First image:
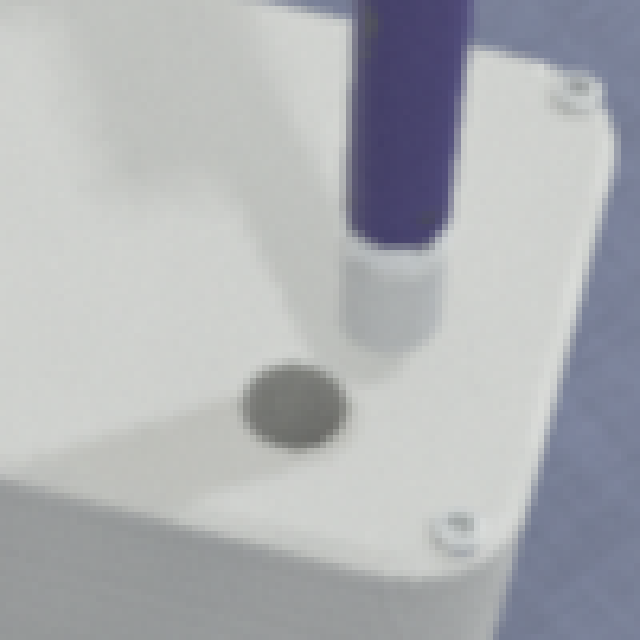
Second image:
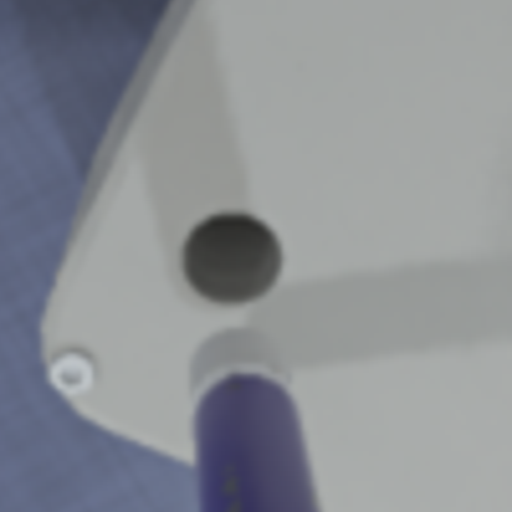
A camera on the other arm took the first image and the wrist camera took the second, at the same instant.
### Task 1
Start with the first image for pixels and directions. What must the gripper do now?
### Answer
Tilt the held part's back end 3° right and 2° towards the camera, pivoting on its leading end. Shift the held part 7.8 mm left and 3.2 mm towards the camera. Then push it straight in.
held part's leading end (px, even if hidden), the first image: (388, 320)
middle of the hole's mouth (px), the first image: (294, 406)
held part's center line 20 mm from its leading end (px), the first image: (400, 171)
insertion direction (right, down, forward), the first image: [0.00, 0.56, 0.83]
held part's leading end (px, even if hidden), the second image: (238, 370)
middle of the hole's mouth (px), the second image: (232, 259)
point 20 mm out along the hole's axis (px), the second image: (230, 321)
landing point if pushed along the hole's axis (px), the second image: (238, 333)
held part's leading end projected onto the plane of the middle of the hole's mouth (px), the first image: (377, 389)
